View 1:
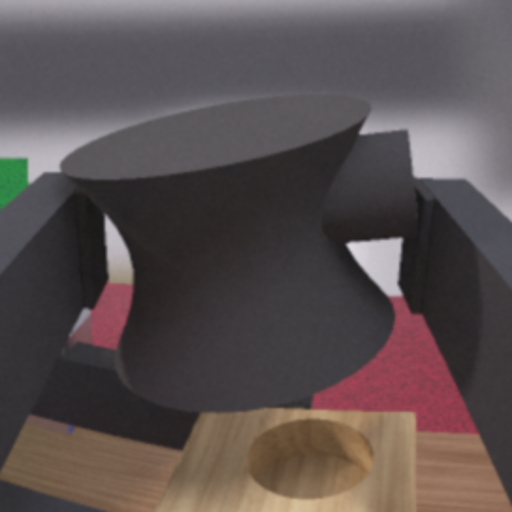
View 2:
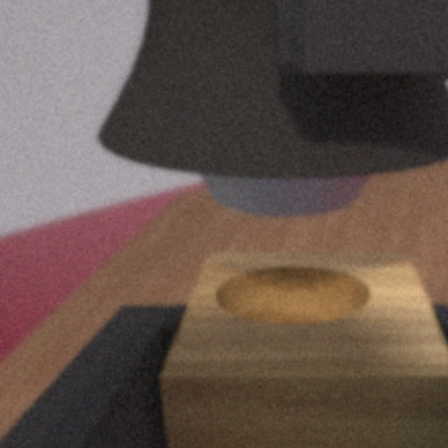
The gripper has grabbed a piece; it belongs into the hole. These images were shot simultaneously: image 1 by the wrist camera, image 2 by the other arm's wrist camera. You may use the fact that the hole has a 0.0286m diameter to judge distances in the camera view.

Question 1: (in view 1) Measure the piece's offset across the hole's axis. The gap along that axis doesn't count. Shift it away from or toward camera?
Toward
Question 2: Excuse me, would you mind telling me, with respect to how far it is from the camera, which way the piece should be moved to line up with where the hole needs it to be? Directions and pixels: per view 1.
Nearer the camera
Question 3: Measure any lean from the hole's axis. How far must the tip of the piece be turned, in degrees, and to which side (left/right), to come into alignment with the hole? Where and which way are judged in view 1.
6 degrees, left
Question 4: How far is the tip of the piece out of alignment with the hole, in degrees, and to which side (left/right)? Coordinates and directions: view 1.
6 degrees, right
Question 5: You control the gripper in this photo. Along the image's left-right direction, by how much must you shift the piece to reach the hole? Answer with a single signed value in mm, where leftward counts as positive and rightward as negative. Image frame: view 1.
-9.3 mm
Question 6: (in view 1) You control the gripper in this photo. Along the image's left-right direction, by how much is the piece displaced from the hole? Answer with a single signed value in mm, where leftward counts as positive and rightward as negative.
+9.3 mm
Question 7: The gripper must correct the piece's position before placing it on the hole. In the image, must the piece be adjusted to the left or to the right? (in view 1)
To the right
